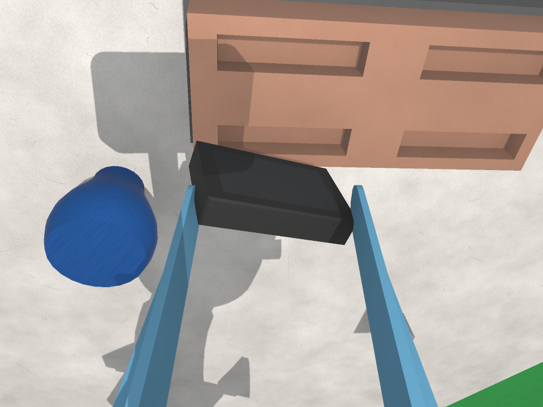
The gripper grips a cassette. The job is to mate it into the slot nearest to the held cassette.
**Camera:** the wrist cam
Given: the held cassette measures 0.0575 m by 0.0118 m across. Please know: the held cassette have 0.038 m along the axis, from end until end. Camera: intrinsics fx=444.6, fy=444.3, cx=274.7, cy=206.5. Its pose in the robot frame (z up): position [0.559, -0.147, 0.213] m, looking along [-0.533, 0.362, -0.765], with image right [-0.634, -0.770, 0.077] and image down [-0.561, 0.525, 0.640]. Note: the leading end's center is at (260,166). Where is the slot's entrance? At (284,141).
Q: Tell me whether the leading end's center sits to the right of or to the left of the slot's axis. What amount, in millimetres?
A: 11.9 mm left

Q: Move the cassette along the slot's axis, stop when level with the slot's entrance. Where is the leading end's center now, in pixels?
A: (257,139)

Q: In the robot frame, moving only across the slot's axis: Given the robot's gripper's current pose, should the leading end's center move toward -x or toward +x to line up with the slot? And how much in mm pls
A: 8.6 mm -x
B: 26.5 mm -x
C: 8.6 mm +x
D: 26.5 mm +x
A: A

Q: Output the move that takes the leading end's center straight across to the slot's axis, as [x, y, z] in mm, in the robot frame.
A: [-8.6, -8.5, 0.0]

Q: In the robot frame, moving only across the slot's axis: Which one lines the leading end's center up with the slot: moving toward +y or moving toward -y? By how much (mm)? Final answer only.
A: 8.5 mm -y

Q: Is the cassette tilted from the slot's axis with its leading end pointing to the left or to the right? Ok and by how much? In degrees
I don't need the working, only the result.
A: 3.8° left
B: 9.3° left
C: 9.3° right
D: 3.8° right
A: B

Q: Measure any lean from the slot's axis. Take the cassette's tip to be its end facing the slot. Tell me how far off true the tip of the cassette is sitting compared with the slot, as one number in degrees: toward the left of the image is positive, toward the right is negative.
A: 9.3°

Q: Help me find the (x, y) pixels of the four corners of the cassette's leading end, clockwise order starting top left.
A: (197,141), (323,168), (313,187), (190,163)

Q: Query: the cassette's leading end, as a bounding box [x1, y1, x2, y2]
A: [190, 141, 323, 187]

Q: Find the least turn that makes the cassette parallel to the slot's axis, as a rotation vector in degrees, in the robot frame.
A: [-8, 4, 0]

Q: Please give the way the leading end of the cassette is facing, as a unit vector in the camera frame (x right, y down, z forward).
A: [-0.23, -0.60, 0.77]

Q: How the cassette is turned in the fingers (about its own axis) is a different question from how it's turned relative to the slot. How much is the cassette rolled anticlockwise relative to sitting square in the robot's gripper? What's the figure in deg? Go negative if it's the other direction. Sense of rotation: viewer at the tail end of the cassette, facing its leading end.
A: -21.3

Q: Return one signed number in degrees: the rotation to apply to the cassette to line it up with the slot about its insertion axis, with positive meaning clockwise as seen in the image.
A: -17.2

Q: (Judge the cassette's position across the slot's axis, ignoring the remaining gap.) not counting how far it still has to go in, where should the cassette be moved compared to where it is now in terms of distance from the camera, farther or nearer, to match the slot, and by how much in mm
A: farther, 2.5 mm

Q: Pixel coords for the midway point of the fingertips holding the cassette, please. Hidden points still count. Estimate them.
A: (275,195)

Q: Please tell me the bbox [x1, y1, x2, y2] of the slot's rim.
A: [217, 125, 351, 155]

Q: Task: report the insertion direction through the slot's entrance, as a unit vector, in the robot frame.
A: [0.00, 0.00, -1.00]

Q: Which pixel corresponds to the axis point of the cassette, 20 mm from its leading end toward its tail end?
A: (271,194)

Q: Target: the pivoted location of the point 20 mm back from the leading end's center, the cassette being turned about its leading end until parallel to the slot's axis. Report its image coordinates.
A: (262,196)

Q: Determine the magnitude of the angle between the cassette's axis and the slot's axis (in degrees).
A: 9.4
